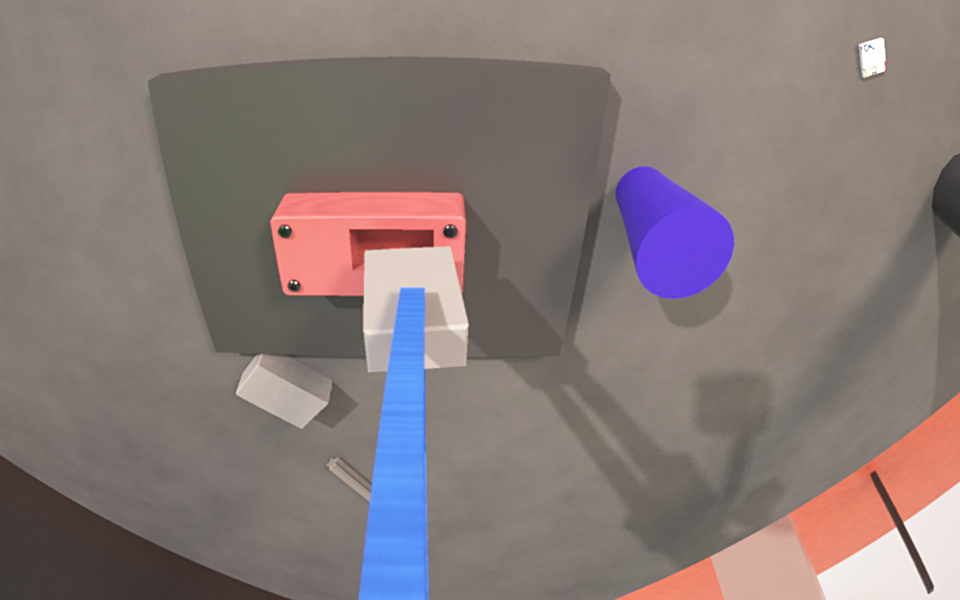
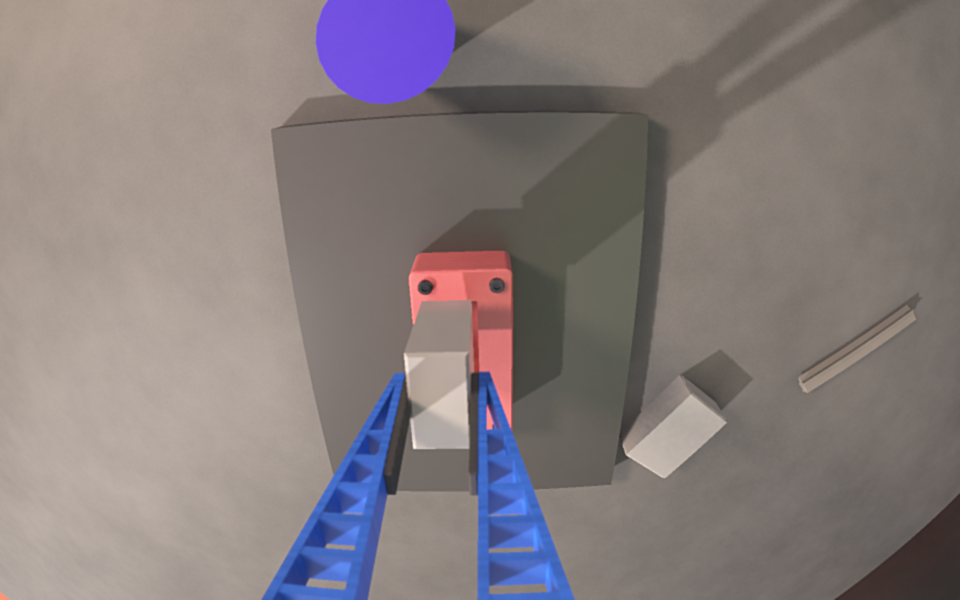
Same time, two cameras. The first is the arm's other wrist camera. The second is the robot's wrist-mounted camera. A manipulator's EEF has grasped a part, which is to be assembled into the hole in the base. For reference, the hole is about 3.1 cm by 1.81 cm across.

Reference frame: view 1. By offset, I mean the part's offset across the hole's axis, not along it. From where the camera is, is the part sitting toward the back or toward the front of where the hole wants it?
front
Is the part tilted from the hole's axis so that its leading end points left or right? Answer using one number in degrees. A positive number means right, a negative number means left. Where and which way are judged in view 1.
-6
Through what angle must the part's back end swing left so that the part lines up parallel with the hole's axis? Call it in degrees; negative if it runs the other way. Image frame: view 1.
6
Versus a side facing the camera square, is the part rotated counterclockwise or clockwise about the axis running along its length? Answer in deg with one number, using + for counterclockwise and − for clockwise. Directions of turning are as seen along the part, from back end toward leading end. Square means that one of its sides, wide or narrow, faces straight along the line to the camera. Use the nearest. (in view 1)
-4
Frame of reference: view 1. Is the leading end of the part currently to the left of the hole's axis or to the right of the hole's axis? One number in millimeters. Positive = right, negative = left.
6
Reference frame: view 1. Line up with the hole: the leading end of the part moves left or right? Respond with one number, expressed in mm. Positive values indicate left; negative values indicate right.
6
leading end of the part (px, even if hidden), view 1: (407, 266)
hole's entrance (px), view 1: (391, 250)
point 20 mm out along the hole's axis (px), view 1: (387, 281)
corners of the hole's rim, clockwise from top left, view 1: (348, 229), (433, 229), (433, 270), (352, 270)
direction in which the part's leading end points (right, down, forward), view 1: [-0.16, -0.60, 0.79]
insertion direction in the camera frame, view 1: [-0.05, -0.60, 0.80]
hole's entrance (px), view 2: (453, 340)
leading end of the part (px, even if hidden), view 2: (448, 340)
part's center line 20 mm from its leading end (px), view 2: (444, 366)
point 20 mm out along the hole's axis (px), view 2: (450, 369)
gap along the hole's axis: 12 mm
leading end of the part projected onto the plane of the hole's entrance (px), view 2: (450, 324)
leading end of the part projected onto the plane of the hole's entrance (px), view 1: (409, 248)
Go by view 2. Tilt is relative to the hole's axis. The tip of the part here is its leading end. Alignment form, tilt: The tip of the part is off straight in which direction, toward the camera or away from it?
The tip is off straight by 6° away from the camera.
